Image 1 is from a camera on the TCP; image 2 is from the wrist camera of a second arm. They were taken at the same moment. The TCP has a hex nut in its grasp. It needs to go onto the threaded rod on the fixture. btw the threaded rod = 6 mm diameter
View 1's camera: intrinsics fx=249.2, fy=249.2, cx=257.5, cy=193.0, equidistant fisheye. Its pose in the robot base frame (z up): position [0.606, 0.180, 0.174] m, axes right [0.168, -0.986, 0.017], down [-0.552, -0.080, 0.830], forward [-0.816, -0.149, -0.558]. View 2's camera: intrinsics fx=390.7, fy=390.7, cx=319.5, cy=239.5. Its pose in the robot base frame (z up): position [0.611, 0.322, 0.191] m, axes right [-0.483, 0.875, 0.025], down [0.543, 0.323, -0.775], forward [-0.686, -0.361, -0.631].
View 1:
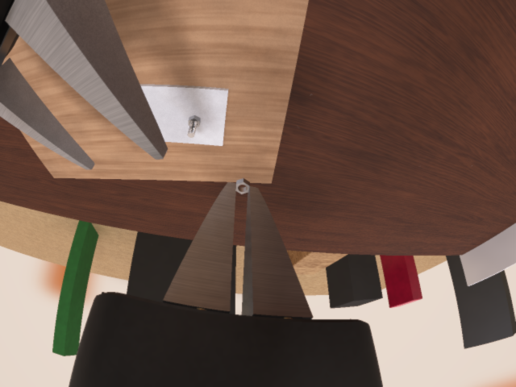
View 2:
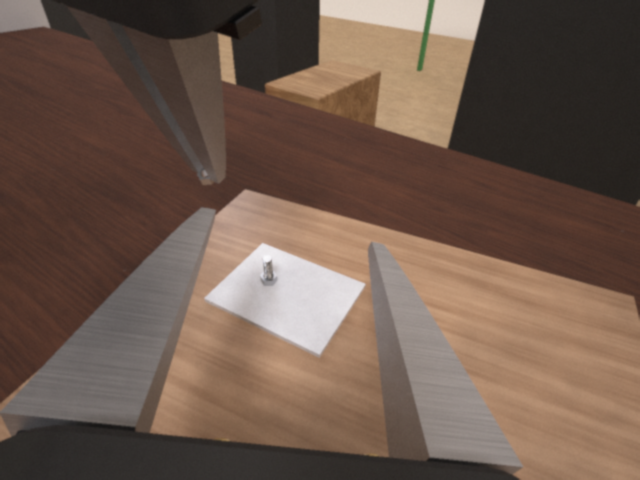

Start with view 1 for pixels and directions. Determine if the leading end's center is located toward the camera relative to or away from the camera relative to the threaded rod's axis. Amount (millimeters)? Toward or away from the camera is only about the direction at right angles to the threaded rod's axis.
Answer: away, 3 mm

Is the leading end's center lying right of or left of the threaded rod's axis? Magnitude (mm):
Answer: right, 44 mm

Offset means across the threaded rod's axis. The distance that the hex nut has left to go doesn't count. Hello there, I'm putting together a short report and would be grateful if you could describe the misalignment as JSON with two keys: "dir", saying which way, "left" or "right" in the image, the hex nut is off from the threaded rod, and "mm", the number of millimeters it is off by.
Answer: {"dir": "right", "mm": 44}

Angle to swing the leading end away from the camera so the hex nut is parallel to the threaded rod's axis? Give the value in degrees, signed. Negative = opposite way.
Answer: -16

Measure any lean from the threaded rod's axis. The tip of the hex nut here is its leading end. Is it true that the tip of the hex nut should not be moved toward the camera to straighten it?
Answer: No
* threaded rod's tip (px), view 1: (190, 135)
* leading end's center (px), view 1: (242, 184)
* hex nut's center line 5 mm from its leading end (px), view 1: (242, 188)
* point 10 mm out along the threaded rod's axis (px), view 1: (188, 144)
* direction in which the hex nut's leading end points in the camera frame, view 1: [-0.01, -0.63, 0.77]
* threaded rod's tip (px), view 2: (267, 258)
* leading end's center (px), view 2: (208, 179)
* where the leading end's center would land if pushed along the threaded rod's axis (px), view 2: (217, 231)
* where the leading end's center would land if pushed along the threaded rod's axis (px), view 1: (243, 144)

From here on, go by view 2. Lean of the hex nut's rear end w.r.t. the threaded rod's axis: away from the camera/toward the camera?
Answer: toward

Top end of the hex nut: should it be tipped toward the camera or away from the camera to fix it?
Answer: away
